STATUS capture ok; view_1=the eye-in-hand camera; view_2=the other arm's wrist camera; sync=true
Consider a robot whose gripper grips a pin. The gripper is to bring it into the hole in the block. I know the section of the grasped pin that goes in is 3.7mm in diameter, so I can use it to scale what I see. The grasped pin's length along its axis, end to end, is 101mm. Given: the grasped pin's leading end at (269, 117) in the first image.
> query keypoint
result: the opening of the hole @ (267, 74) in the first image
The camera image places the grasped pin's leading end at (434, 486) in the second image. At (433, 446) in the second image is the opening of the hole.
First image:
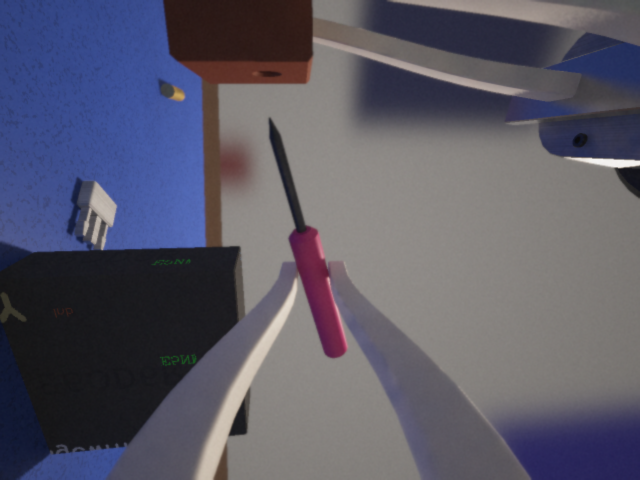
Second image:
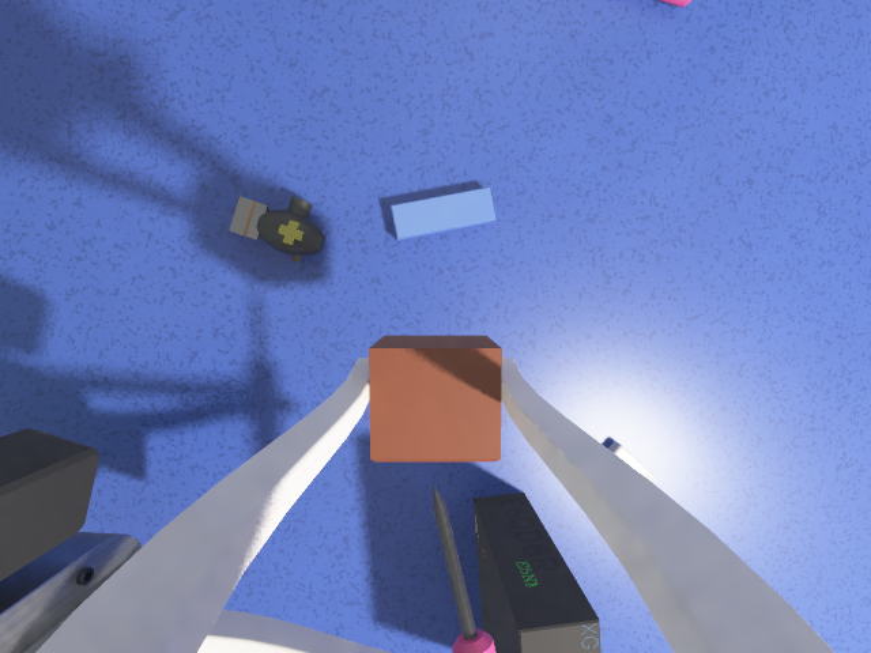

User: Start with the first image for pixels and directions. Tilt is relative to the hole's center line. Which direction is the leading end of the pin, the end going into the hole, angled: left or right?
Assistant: left

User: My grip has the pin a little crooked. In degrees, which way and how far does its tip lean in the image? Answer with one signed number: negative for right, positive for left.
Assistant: 14°

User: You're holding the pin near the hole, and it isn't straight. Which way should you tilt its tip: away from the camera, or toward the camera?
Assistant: away

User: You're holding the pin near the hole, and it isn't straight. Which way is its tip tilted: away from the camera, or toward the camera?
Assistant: toward
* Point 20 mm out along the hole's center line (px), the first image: (270, 149)
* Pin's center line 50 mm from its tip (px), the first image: (309, 258)
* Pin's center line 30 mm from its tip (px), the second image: (462, 603)
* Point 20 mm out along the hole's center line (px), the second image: (433, 518)
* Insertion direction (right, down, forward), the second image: [0.00, -1.00, -0.07]
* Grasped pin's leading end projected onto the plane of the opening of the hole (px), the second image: (434, 446)
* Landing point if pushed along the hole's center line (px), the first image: (267, 74)
